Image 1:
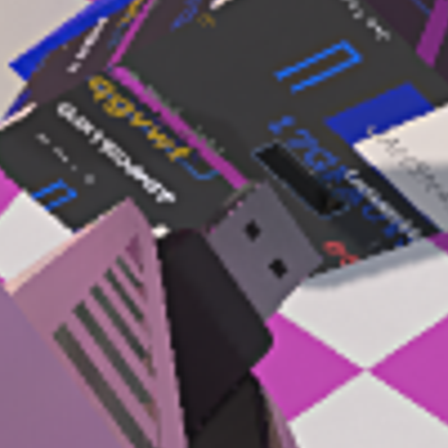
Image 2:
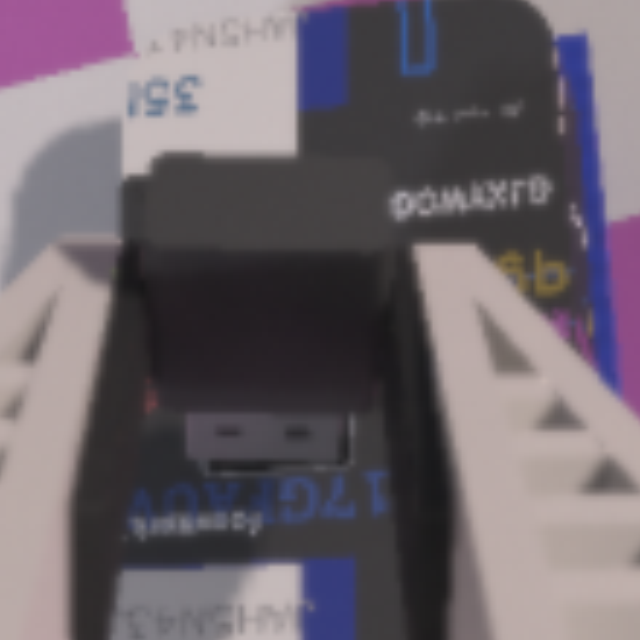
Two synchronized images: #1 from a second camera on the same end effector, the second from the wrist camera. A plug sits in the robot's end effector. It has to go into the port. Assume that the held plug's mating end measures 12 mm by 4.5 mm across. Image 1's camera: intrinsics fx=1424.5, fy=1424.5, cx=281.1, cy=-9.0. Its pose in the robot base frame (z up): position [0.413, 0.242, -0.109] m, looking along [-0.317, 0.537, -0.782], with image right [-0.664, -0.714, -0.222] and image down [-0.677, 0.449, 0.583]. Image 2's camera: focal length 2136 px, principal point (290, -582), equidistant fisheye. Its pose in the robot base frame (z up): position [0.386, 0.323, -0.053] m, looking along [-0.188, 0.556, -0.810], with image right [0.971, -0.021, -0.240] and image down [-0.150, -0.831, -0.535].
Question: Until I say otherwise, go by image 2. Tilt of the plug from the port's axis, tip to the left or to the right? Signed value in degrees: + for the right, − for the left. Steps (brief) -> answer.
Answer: Tip at (263, 436)
30 mm back along its center line: (267, 260)
If it were straight, that would be at (150, 318)
The difference has a component of 111.2 px to the right
At about 14.26 px/mm, that's 111.2 / 14.26 = 7.8 mm
Its rear end leans asin(7.8 / 30) = 15° that way, so its tip points to the left
=> -15

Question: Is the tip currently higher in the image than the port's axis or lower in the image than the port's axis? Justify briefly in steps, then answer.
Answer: Tip at (263, 436), port at (277, 442)
Gap along the axis ≈ 7.8 mm
Pushed straight in, it lands at (287, 460)
Its miss has a component of 18.9 px toward the bottom of the picture
Scale that way ≈ 11.23 px/mm
Offset = 18.9 / 11.23 = 1.7 mm
=> Lower

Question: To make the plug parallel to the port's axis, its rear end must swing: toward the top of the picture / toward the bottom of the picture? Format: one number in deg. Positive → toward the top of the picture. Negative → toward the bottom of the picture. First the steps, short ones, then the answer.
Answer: Tip at (263, 436)
30 mm back along its center line: (267, 260)
If it were straight, that would be at (150, 318)
The difference has a component of 56.9 px toward the top of the picture
At about 13.53 px/mm, that's 56.9 / 13.53 = 4.2 mm
Its rear end leans asin(4.2 / 30) = 8° that way, so its tip points toward the bottom of the picture
=> -8

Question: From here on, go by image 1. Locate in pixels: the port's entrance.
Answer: (300, 180)

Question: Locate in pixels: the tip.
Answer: (283, 221)

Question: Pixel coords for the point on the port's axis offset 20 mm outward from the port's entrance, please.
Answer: (241, 314)

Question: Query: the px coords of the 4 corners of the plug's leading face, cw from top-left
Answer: (243, 183), (265, 176), (324, 260), (300, 265)

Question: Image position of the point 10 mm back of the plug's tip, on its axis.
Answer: (230, 276)

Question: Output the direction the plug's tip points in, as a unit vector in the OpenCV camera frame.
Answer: [0.59, -0.50, 0.64]

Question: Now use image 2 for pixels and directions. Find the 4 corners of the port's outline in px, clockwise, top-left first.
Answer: (206, 420), (350, 410), (351, 464), (205, 473)

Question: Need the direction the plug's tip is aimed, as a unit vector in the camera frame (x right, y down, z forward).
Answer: [-0.02, 0.78, 0.62]

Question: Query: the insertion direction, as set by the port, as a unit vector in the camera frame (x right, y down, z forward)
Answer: [0.24, 0.67, 0.71]

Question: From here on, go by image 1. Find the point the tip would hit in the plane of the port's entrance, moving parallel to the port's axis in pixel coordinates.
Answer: (305, 172)
